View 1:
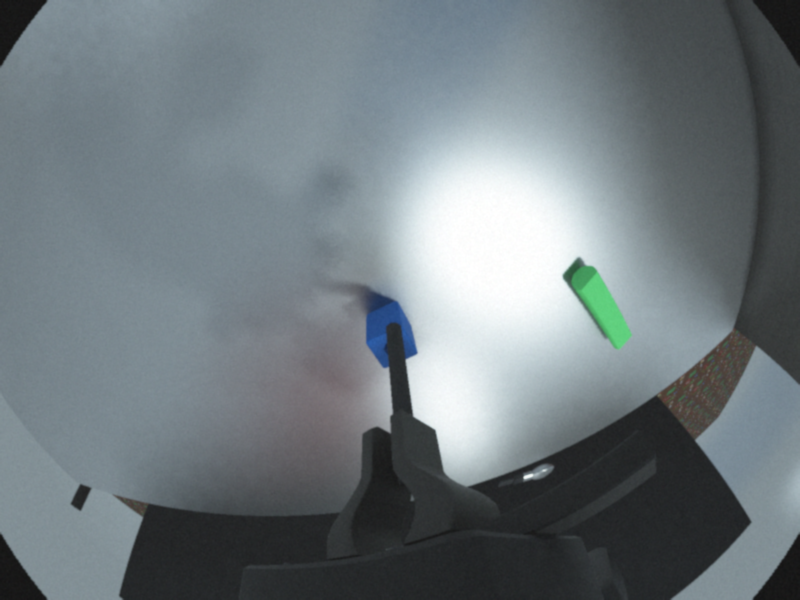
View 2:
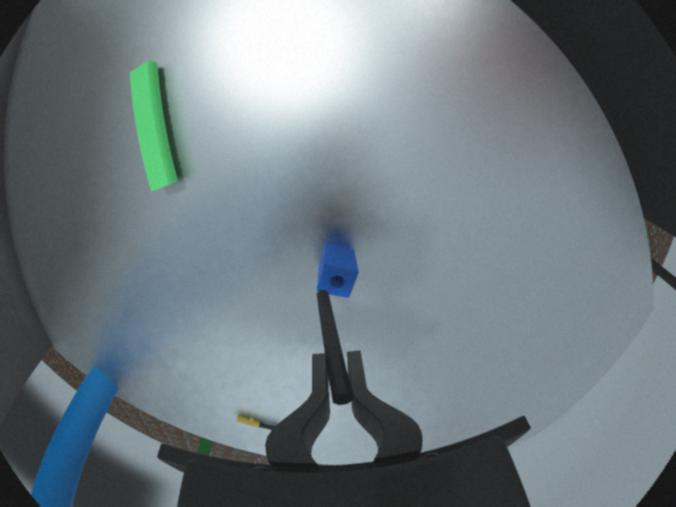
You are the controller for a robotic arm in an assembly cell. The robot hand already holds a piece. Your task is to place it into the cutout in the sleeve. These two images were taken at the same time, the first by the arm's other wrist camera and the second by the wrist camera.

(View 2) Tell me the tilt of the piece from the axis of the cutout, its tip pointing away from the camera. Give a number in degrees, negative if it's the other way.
7
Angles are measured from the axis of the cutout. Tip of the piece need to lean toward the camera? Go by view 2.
Yes
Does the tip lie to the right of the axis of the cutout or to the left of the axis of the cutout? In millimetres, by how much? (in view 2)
left, 8 mm
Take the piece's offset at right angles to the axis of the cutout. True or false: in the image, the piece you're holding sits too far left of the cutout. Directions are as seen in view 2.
True
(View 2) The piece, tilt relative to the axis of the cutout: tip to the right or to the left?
left
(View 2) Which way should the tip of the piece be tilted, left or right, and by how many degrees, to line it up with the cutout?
Right, 6 degrees
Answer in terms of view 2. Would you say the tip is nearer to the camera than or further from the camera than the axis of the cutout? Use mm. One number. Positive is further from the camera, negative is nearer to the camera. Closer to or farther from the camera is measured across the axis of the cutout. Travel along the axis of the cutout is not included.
8
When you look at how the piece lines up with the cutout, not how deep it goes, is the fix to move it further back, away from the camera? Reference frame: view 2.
No
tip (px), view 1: (393, 328)
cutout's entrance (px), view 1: (392, 348)
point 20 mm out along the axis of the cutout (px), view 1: (395, 376)
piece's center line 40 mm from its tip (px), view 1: (401, 403)
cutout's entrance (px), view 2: (337, 281)
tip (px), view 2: (322, 295)
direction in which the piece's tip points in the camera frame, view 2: [-0.14, -0.34, 0.93]
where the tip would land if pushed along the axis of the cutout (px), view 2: (322, 294)
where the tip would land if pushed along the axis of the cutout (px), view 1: (393, 327)
